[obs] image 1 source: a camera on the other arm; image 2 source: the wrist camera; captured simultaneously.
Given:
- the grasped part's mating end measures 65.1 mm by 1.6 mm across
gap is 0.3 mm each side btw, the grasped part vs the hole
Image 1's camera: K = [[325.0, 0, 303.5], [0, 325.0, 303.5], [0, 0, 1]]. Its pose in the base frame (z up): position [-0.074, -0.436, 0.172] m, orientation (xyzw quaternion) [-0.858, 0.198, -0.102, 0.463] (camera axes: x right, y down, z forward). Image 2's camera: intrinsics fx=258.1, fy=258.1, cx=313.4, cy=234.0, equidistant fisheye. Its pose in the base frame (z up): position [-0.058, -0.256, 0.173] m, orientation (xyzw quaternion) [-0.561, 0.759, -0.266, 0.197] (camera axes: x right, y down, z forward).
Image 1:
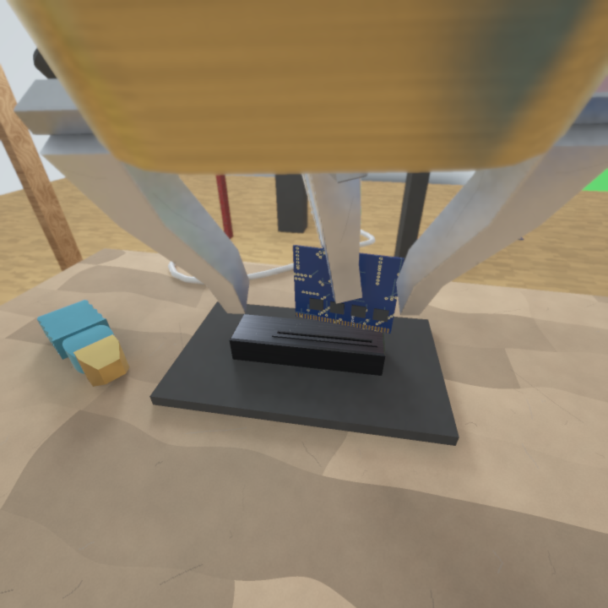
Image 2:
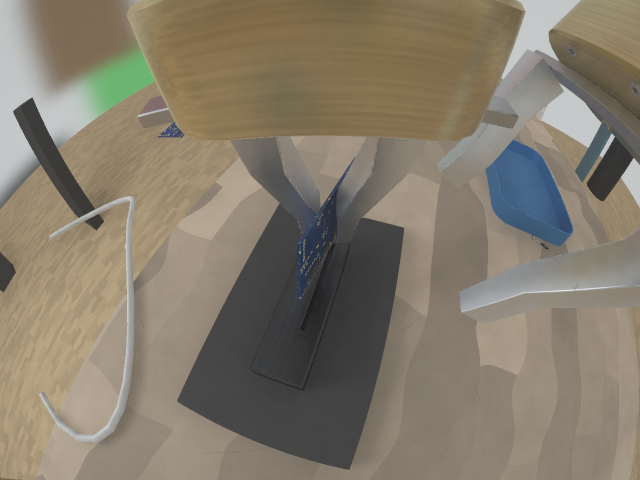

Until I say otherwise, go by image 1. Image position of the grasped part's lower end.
(341, 324)
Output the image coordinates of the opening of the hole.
(324, 336)
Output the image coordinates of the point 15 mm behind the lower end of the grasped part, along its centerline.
(342, 306)
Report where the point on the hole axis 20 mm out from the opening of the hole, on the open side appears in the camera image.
(324, 313)
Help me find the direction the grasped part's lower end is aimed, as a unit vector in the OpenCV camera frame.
[0.02, 0.81, 0.59]
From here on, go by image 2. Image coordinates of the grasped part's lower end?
(323, 257)
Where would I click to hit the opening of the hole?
(319, 282)
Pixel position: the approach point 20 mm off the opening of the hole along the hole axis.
(319, 265)
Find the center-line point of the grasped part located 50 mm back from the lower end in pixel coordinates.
(331, 199)
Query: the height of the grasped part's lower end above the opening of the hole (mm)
11.2 mm
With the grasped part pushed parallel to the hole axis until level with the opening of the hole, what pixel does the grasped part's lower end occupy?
(322, 267)
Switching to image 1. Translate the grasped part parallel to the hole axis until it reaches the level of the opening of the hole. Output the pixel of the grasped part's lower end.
(340, 337)
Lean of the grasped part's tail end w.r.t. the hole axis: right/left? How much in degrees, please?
0 deg
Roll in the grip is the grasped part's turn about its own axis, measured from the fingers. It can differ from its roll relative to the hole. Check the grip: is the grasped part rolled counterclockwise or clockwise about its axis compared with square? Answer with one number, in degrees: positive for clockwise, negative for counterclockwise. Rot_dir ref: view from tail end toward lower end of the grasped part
24
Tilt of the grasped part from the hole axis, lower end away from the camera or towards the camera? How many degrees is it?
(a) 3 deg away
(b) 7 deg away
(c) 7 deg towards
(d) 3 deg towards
a
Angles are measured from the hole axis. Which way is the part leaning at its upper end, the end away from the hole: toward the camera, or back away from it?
Toward the camera
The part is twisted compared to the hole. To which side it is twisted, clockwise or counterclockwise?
Clockwise
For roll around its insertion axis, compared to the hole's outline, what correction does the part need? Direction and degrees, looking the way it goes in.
Counterclockwise 8°
